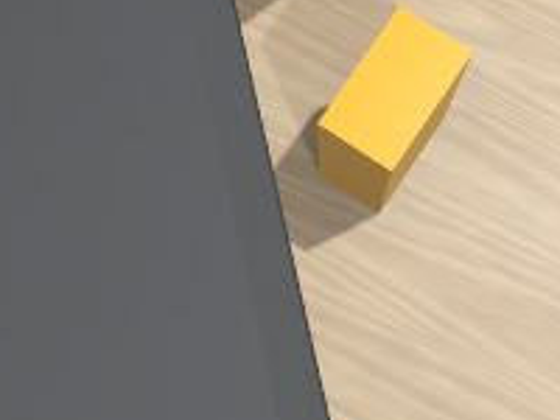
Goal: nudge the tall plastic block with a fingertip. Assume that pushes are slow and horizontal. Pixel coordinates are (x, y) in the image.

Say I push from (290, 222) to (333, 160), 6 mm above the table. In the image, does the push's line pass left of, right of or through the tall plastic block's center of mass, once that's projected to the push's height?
Left of it

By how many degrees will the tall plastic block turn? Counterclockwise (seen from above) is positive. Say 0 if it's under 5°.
-33
